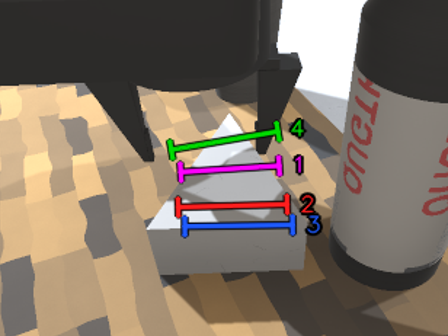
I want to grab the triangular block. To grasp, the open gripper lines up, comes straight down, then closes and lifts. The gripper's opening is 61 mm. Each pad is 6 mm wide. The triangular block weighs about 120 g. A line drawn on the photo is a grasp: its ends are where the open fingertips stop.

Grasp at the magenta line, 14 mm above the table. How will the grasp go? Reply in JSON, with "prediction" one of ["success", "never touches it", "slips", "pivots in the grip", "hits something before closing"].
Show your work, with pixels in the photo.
Open fingertips: (180, 172) and (279, 165)
Way in: clear.
The fingers overlap it by 21 mm from their tips.
Width at the pads: 24 mm
Once gripped, the pads press on it about 20° from head-on.
Weight: about 120 g
Center of mass: (229, 205), 36 mm horizontally from the middle of where it's gripped
The pads can hold that.
Answer: {"prediction": "success"}
